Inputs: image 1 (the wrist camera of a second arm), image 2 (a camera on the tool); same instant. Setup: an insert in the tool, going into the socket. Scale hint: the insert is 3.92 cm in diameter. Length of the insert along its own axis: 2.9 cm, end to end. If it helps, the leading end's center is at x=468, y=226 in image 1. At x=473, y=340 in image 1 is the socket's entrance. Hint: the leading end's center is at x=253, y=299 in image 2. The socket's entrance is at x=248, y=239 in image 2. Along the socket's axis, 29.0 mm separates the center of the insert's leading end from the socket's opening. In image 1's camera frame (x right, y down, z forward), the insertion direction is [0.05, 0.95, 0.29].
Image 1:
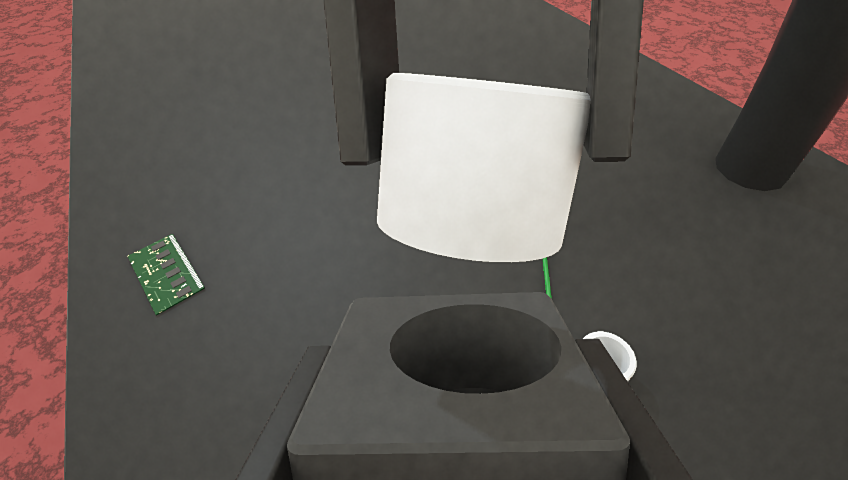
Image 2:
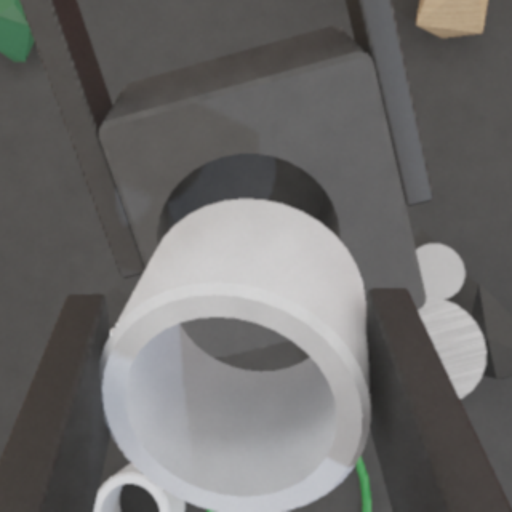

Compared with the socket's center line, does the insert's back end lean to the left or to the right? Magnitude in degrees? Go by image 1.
Right, 9 degrees
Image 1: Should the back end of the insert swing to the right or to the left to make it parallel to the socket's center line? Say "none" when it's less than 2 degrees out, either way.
Left
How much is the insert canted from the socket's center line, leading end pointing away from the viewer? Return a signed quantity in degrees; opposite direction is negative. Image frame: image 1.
1
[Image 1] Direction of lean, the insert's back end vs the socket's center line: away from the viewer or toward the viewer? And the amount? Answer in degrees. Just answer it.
Toward, 1 degree
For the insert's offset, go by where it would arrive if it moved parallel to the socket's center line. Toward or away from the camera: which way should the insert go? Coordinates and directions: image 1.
Away from the camera
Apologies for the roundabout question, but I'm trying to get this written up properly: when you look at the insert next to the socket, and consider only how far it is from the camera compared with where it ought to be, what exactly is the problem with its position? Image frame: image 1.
It's too close to the camera
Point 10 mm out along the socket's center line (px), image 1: x=472, y=302
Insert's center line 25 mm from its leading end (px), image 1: x=485, y=106
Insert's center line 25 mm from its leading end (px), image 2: x=232, y=390
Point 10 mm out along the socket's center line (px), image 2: x=249, y=261
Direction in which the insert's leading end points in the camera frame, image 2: [0.17, -0.30, 0.94]
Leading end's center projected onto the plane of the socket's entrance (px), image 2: x=248, y=229
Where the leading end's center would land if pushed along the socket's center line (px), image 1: x=471, y=346
